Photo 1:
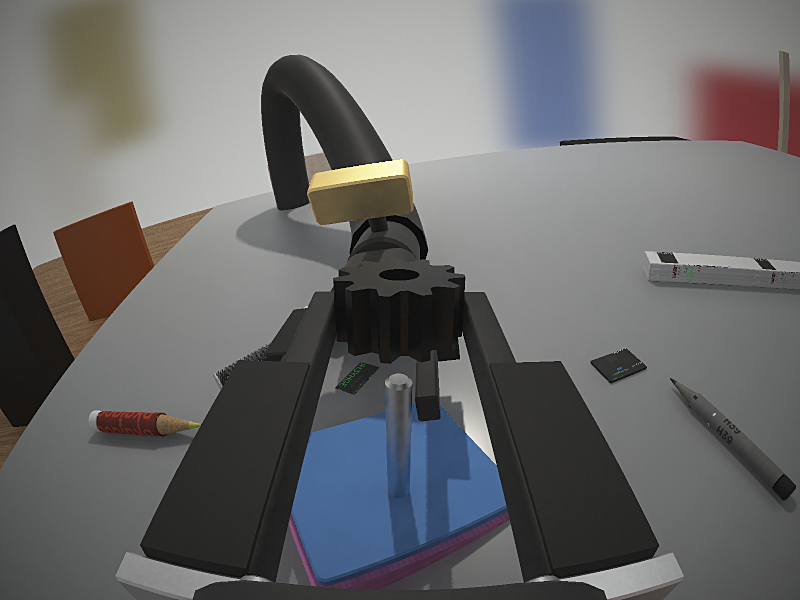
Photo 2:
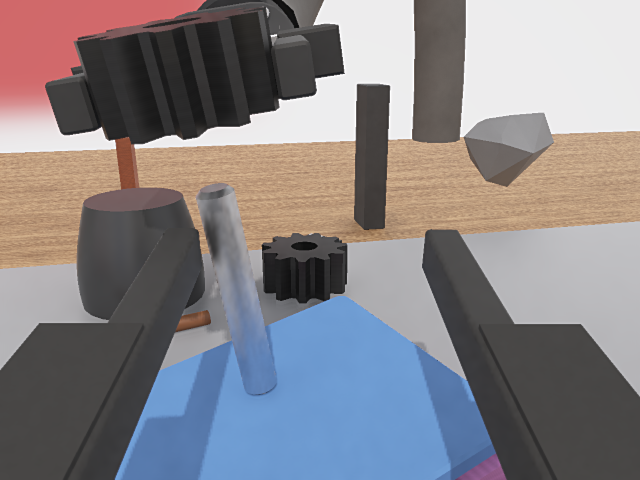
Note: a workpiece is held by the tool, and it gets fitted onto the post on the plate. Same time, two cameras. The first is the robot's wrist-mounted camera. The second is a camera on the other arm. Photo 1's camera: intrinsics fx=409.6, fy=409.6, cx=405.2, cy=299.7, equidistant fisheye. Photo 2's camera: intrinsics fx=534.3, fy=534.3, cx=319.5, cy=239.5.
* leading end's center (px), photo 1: [399, 333]
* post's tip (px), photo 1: [398, 379]
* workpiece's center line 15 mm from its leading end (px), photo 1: [399, 292]
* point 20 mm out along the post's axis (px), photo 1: [398, 331]
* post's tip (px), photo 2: [213, 187]
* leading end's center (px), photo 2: [195, 115]
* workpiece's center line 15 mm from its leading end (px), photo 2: [179, 51]
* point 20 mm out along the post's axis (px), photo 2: [195, 110]
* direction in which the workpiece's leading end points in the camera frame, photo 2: [0.14, 0.88, 0.46]
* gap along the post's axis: 18.9 mm
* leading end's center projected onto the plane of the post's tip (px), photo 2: [212, 188]
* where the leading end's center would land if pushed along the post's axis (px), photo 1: [399, 378]
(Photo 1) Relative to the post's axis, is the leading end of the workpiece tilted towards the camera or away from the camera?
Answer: towards
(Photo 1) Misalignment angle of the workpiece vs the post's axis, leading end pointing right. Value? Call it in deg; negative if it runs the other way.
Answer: 0
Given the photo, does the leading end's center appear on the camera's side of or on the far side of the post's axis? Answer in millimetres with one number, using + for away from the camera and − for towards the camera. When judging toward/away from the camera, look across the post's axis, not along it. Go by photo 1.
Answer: 0.4
